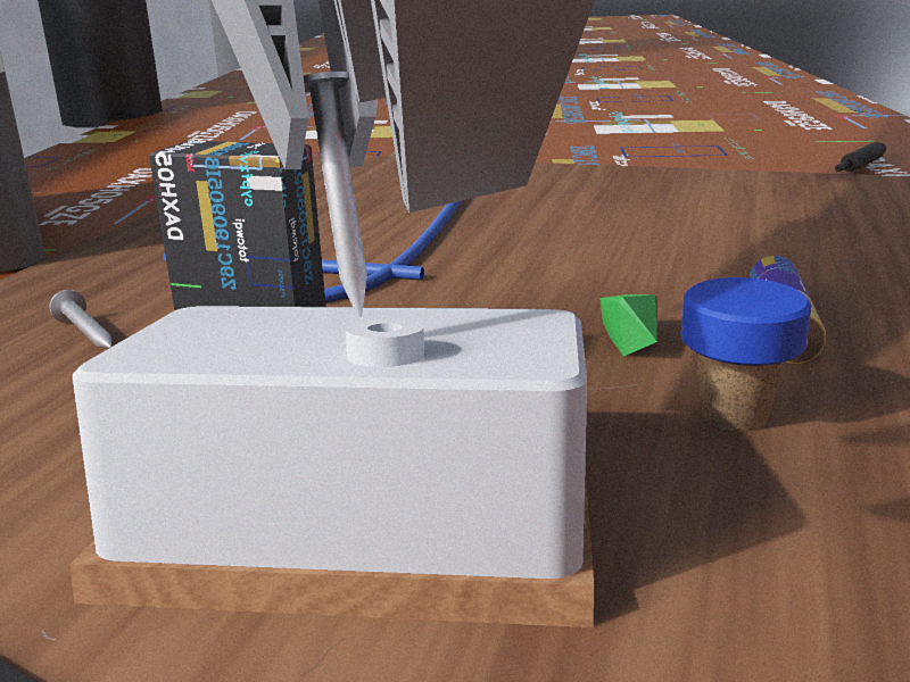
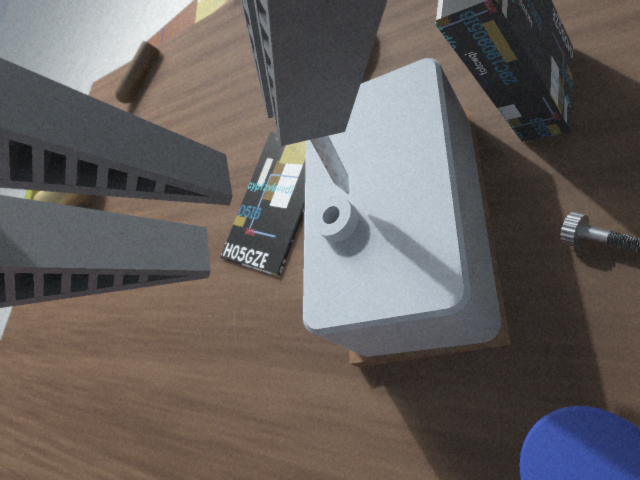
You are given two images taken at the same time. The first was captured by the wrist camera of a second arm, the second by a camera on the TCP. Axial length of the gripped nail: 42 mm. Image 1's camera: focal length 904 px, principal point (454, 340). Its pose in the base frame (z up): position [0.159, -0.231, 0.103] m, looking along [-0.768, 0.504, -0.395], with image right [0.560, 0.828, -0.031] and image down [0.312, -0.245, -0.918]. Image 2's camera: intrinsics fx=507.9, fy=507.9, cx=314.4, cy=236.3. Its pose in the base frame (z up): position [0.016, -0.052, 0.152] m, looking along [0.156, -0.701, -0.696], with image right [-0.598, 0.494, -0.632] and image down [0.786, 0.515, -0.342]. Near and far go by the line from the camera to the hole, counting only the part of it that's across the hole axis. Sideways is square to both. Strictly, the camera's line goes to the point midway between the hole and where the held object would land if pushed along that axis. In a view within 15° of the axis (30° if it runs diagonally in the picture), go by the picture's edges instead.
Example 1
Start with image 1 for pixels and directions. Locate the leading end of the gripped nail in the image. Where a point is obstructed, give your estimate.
(359, 317)

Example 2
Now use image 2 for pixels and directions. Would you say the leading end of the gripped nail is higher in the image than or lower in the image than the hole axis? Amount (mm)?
higher, 8.4 mm

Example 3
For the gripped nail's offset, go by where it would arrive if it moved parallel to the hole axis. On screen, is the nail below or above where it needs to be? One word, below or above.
above

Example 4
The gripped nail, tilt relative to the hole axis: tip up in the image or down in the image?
down

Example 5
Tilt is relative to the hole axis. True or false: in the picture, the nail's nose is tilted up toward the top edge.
False

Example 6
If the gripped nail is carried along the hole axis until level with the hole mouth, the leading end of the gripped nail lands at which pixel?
(348, 193)

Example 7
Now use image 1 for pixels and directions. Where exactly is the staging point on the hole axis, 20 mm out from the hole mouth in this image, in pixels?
(380, 211)

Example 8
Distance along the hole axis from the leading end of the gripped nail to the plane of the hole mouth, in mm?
0.2 mm

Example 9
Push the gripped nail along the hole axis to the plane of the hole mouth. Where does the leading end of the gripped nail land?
(360, 318)

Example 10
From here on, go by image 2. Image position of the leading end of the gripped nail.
(348, 193)

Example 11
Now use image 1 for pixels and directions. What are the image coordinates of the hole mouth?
(384, 327)

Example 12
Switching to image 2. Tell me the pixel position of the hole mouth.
(331, 215)

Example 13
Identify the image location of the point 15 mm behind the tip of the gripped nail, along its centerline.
(331, 161)

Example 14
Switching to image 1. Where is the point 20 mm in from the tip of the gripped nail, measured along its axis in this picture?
(342, 205)

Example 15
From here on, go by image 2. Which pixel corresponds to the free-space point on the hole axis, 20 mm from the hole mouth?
(294, 185)

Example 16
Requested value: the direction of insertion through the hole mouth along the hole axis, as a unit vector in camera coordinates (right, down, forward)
[0.52, 0.38, 0.77]
